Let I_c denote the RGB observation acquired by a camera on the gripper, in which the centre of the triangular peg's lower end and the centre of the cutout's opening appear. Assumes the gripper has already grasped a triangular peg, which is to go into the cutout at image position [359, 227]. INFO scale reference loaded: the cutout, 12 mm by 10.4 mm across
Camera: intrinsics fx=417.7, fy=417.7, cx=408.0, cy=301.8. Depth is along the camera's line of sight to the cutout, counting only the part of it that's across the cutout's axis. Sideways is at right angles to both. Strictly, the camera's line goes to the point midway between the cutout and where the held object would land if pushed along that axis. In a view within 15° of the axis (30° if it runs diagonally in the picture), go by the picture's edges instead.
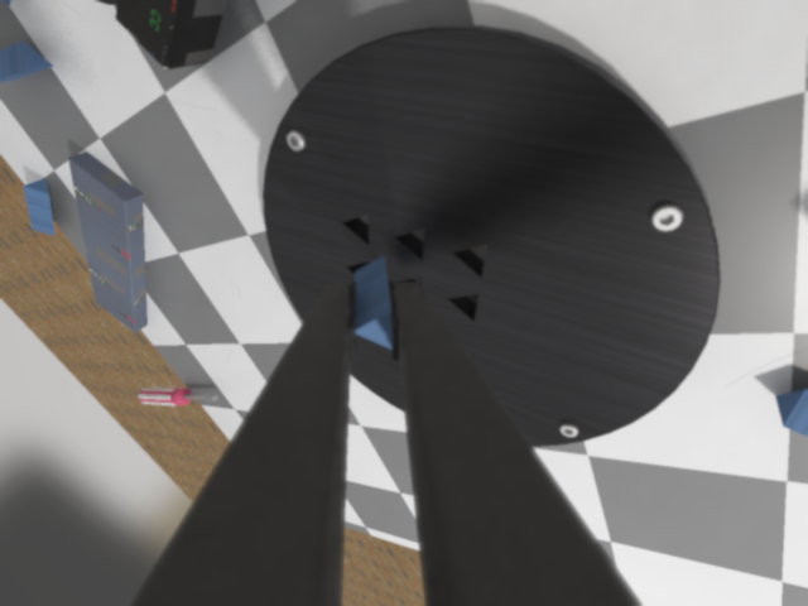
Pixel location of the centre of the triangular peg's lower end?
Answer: (375, 271)

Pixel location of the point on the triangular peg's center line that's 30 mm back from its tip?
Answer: (377, 315)

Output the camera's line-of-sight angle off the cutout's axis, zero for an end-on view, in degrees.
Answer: 42°

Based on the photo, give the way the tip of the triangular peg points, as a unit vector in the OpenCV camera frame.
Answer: [-0.09, -0.46, 0.88]

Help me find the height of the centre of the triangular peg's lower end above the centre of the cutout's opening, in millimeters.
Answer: 7.3 mm

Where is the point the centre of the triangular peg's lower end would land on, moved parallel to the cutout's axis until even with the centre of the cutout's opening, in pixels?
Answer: (385, 260)

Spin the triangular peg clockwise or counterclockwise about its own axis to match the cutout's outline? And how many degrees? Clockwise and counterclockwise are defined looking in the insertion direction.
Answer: Clockwise, 3°

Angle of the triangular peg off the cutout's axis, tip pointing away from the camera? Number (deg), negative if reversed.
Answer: 30

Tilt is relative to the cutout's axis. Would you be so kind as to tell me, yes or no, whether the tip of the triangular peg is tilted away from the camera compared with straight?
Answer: Yes

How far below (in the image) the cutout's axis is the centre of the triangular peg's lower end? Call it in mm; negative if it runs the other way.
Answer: 13.8

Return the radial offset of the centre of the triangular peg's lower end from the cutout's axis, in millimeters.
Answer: 13.9 mm
